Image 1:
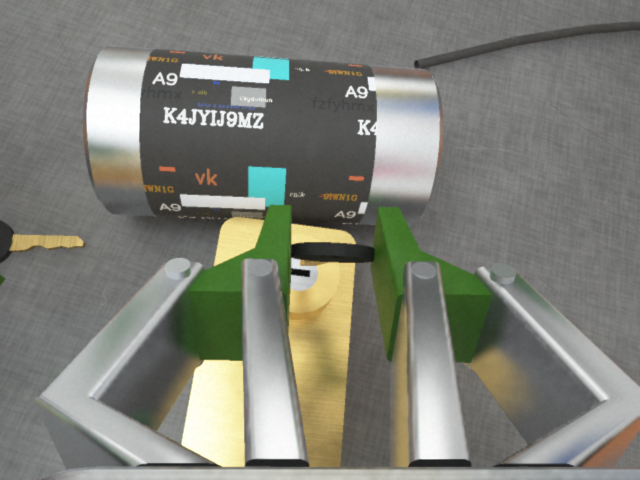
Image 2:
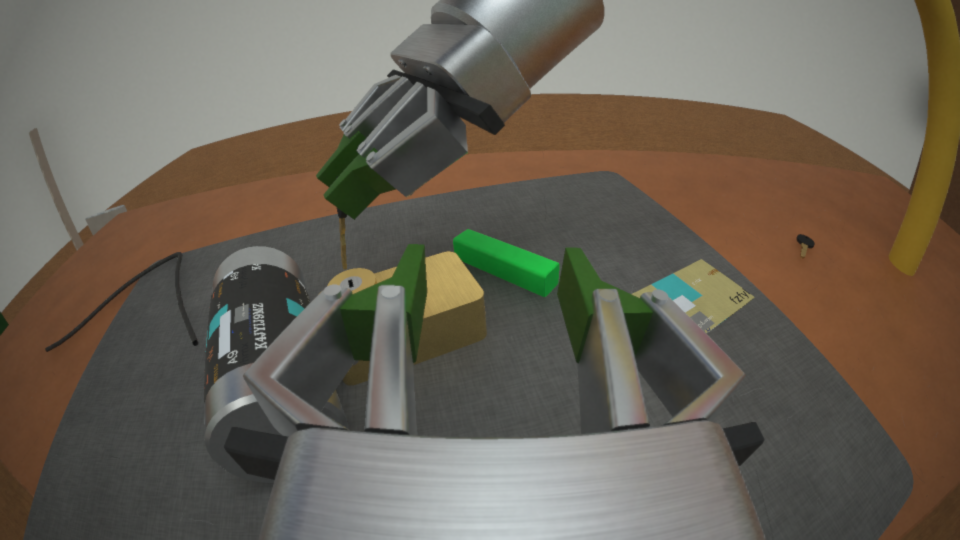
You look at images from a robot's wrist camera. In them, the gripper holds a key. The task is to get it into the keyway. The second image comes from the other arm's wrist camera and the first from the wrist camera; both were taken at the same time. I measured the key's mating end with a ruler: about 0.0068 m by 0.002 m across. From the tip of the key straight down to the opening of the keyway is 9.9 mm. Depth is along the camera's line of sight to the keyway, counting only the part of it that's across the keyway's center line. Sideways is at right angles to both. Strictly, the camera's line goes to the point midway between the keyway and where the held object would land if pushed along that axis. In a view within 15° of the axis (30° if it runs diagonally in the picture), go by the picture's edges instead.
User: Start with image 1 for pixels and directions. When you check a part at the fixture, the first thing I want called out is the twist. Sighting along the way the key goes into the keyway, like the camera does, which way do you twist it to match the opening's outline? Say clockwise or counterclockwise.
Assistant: clockwise
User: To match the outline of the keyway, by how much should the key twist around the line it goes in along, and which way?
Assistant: Clockwise, 4.9°.
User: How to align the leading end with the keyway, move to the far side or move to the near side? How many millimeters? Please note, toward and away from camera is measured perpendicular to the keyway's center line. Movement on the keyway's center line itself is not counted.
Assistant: Near side, 1 mm
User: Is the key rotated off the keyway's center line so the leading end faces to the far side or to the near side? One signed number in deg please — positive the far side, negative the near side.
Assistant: +11.6
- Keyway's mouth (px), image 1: (299, 272)
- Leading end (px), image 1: (303, 262)
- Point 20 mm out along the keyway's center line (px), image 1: (304, 254)
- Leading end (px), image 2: (344, 268)
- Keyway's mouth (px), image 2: (350, 283)
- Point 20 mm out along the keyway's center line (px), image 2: (340, 252)
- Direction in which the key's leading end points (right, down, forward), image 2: [-0.08, 0.91, 0.41]
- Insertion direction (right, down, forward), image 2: [0.06, 0.80, 0.60]
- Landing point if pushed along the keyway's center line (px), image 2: (349, 283)
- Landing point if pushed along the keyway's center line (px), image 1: (300, 271)
